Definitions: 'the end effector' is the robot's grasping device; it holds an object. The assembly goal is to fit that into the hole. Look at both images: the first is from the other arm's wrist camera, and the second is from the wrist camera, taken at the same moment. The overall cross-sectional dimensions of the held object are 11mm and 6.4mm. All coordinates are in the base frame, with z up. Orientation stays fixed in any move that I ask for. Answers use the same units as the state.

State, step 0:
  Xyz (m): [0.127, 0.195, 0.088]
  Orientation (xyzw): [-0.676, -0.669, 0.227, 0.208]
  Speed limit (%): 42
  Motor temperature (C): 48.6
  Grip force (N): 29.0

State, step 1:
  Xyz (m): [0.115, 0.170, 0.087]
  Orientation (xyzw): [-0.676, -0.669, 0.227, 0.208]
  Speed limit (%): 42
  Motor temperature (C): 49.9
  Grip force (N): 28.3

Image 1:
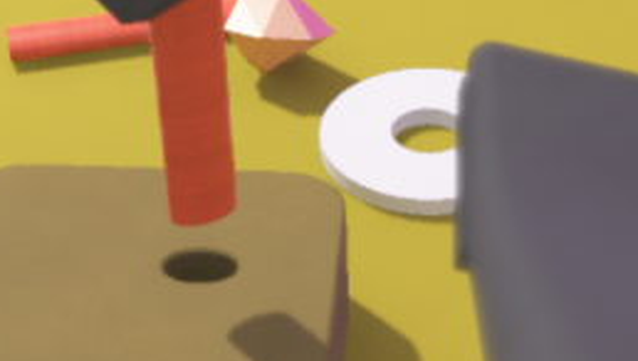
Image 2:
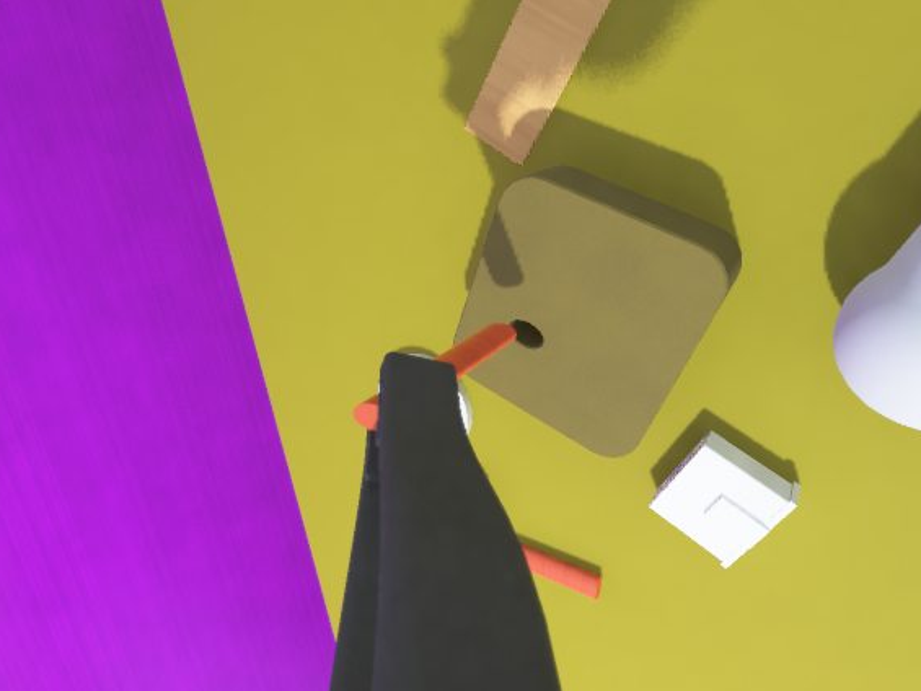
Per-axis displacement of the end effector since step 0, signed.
[-0.012, -0.025, -0.001]
